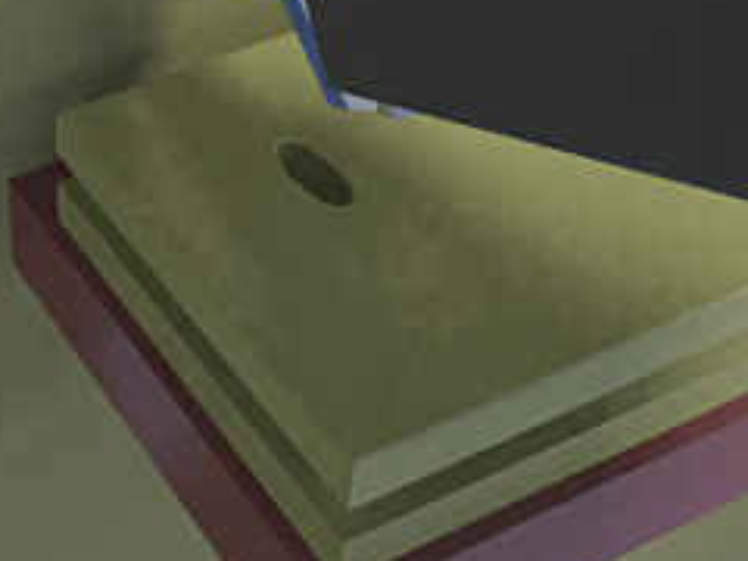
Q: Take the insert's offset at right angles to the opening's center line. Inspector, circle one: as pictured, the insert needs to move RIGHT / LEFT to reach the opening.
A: Left
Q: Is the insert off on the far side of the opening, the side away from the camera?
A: No
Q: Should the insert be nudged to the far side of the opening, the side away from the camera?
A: Yes
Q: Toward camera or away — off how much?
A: 1.6 mm toward the camera.
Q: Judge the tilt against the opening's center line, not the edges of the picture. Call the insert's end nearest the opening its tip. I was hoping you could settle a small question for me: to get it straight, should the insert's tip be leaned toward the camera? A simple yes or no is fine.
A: No
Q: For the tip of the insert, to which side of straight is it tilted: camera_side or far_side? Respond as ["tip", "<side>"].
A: ["tip", "camera_side"]
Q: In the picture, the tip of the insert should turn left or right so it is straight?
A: left
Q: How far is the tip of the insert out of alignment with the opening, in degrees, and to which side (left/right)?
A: 28 degrees, right
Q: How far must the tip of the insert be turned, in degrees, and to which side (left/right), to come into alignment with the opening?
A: 28 degrees, left
